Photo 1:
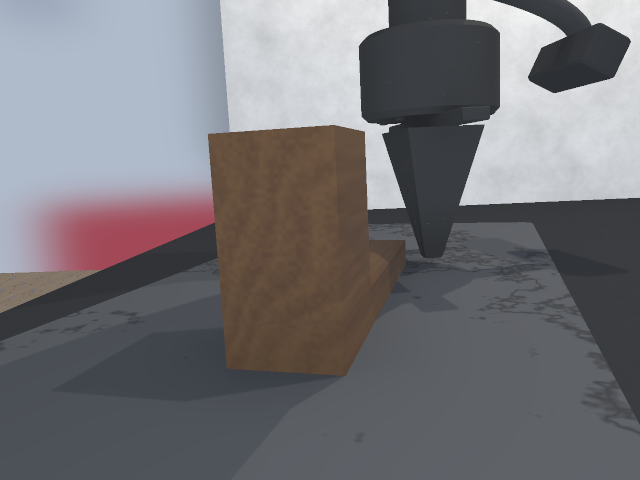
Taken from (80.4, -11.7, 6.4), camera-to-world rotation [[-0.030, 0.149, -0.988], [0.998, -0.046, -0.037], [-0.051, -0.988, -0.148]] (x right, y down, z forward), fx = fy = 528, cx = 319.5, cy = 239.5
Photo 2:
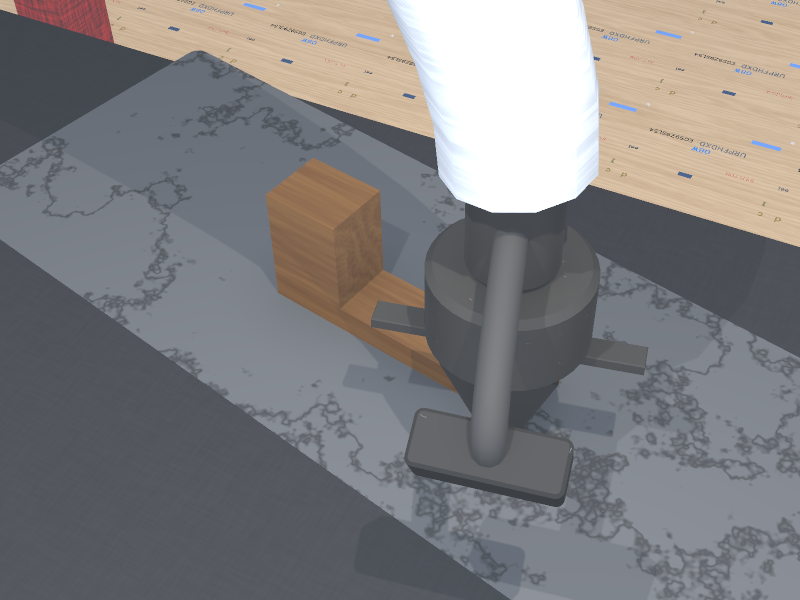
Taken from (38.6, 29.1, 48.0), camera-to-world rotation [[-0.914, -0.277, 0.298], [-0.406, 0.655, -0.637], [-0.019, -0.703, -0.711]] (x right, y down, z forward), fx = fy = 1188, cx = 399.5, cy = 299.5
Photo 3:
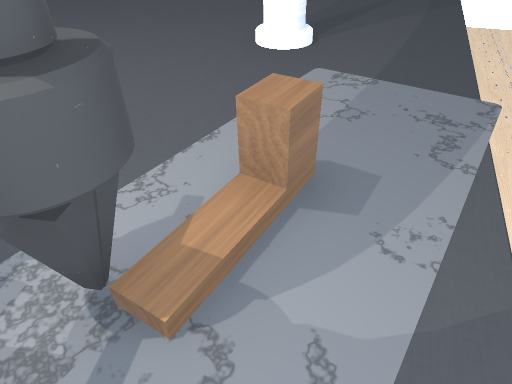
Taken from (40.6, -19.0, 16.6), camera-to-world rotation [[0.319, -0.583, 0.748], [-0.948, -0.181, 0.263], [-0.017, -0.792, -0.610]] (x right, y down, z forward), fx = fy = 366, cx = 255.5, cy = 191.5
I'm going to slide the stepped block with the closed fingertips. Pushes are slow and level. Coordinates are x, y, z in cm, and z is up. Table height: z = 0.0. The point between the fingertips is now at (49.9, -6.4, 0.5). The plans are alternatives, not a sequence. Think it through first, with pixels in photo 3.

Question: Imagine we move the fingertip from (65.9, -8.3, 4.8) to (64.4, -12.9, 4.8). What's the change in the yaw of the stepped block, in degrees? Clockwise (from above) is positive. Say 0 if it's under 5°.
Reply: Center of mass: (258, 170)
Path: (232, 99) to (284, 114)
Looking along the push, its line passes 4.4 cm left of the center of mass.
Pushing on the left turns it clockwise.
Answer: 17

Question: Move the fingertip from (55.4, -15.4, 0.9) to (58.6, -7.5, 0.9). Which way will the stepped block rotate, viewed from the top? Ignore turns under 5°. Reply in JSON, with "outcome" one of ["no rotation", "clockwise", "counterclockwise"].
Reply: Center of mass: (258, 170)
Path: (282, 244) to (187, 189)
Looking along the push, its line passes 3.1 cm left of the center of mass.
Pushing on the left turns it clockwise.
Answer: {"outcome": "clockwise"}

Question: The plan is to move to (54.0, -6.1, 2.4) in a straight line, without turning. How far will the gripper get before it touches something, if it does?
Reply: Path of the gripper's tip: (96, 284) to (128, 210)
Height above the table: 0.5 cm to 2.4 cm
Nothing is in the way.
Answer: All the way

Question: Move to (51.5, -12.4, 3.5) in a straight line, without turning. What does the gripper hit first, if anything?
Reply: Path of the gripper's tip: (96, 284) to (202, 250)
Height above the table: 0.5 cm to 3.5 cm
After 1.0 cm, a finger hits the stepped block at (114, 282).
Answer: The stepped block

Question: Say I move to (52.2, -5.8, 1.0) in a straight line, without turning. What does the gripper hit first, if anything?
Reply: Path of the gripper's tip: (96, 284) to (110, 245)
Height above the table: 0.5 cm to 1.0 cm
Nothing is in the way.
Answer: Nothing

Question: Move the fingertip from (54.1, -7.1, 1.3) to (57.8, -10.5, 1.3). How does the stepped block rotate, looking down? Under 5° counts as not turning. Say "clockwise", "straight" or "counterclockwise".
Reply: Center of mass: (258, 170)
Path: (147, 227) to (220, 200)
The line of the push goes through the center of mass.
The fingertip meets that side 62° from head-on, so it slides along it, and the force ends up right of the center of mass.
That turns it counterclockwise.
Answer: counterclockwise
